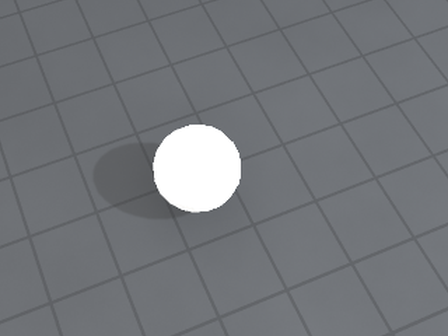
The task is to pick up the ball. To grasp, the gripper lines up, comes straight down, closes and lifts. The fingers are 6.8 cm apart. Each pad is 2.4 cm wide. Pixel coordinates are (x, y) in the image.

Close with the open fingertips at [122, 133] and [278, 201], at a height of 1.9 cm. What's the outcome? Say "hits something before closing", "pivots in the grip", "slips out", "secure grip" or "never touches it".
secure grip
